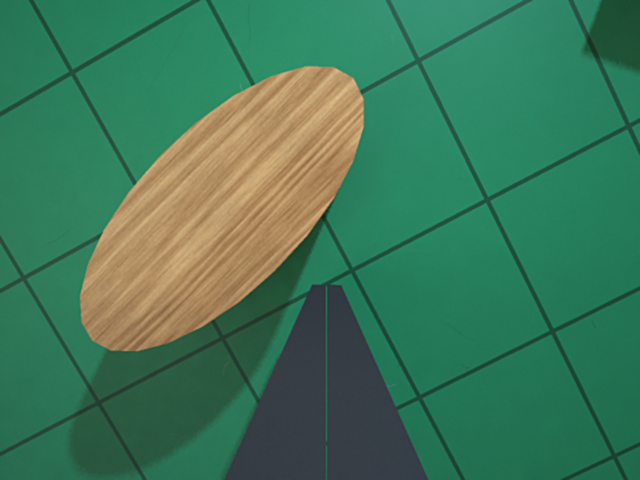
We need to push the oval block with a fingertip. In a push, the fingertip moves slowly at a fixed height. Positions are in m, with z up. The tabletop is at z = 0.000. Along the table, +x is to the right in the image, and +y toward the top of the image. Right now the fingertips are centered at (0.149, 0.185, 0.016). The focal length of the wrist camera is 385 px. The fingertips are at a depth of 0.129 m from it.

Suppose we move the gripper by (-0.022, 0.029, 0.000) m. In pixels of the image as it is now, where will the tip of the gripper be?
(260, 216)

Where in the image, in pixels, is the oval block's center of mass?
(236, 212)

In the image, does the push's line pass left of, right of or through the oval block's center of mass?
Right of it

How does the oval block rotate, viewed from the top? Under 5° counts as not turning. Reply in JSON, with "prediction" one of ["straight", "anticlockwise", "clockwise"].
{"prediction": "anticlockwise"}
